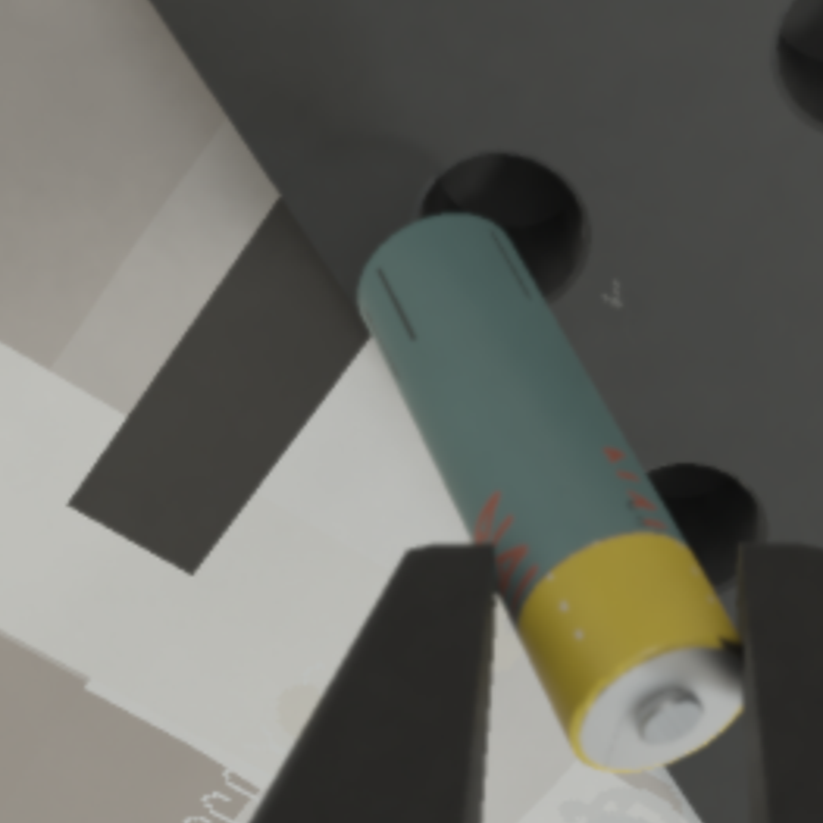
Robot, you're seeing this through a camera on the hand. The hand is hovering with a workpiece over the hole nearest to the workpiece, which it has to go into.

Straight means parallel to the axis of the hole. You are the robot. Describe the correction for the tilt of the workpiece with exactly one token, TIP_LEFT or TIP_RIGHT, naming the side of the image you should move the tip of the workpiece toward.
TIP_RIGHT

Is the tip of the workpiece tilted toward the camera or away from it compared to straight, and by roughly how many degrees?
Toward the camera, 11°

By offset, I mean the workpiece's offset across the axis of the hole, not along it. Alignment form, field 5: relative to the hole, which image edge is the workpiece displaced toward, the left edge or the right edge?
Left edge

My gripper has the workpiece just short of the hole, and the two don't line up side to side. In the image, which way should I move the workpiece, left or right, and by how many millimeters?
Right, 5 mm

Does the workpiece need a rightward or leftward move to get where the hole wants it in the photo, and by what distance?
Rightward, 5 mm
